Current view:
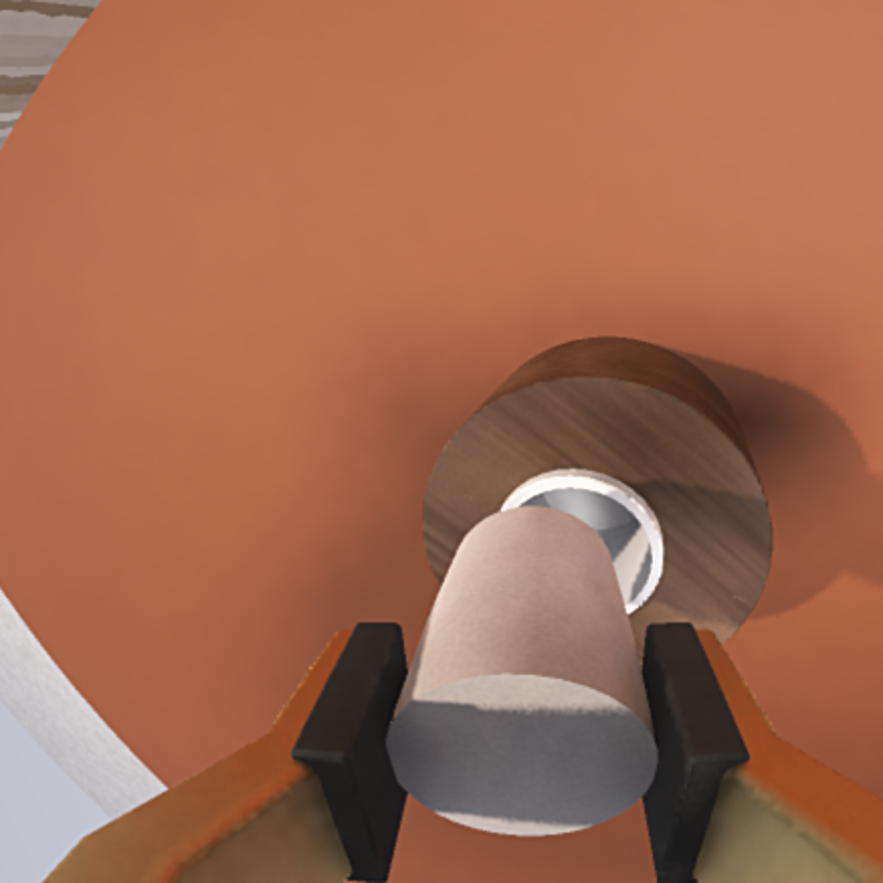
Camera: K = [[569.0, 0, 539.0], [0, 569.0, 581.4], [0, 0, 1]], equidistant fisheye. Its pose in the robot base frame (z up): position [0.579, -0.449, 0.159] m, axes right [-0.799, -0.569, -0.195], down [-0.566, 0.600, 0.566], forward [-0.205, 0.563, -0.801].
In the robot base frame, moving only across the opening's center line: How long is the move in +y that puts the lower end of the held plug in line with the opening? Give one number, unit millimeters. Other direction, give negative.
3.5

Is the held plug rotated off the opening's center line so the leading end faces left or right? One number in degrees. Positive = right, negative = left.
-9

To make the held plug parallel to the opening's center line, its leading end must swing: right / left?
right

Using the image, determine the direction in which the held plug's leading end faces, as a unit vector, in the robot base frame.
[0.14, 0.09, -0.99]

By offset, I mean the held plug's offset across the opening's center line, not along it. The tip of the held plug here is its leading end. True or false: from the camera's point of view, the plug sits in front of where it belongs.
True

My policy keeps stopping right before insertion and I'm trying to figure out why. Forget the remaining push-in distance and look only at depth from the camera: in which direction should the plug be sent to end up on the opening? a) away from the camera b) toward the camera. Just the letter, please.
a

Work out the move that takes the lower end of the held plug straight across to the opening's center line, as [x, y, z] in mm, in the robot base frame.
[-8.9, 3.5, 0.0]

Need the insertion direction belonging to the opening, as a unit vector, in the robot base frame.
[0.00, 0.00, -1.00]

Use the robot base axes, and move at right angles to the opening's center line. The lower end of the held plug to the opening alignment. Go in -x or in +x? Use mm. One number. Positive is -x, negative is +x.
8.9
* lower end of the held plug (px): [533, 577]
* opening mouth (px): [575, 557]
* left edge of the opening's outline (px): [501, 534]
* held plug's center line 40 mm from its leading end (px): [522, 746]
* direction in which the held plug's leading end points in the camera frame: [0.03, -0.58, 0.81]
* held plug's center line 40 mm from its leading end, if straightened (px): [474, 740]
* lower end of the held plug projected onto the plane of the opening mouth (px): [553, 524]
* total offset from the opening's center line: 9.5 mm
